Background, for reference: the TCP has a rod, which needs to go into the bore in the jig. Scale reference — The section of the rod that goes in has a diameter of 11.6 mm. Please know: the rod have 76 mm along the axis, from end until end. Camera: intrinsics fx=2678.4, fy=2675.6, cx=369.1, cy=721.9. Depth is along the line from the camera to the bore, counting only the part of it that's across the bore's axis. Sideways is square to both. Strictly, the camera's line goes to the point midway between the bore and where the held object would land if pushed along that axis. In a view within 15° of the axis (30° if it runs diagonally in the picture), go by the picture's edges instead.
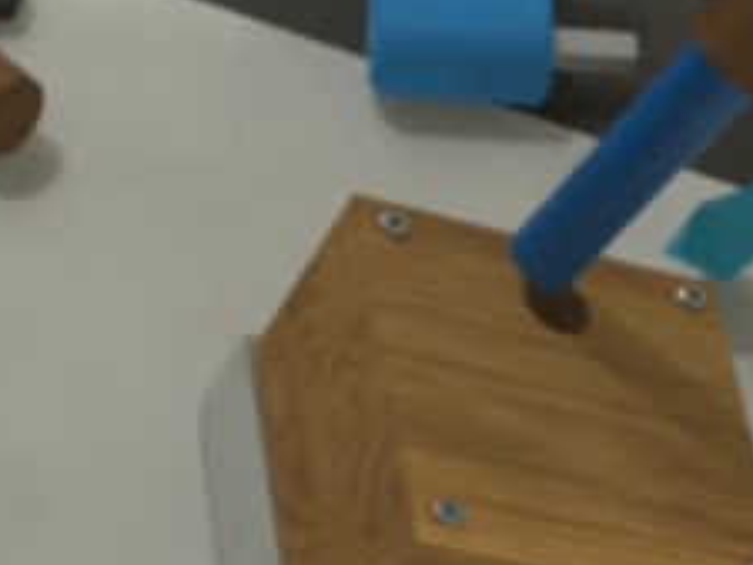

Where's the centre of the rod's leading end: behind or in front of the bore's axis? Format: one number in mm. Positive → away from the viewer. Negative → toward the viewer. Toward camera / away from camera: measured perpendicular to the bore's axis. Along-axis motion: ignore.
1.9

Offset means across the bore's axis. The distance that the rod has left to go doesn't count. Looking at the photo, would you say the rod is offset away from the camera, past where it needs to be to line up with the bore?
Yes

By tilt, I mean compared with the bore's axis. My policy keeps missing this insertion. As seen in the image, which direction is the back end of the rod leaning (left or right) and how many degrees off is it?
Right, 6 degrees

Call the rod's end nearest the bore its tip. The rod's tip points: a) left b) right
a

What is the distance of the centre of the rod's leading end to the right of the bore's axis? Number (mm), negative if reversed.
-6.0
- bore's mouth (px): (557, 304)
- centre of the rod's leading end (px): (538, 263)
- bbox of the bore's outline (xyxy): [522, 274, 591, 335]
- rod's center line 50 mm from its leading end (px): (748, 42)
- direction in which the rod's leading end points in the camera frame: [-0.54, 0.50, 0.68]
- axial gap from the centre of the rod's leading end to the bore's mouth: 2.6 mm
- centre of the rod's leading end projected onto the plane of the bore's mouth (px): (530, 274)
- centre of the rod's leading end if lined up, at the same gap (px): (565, 293)
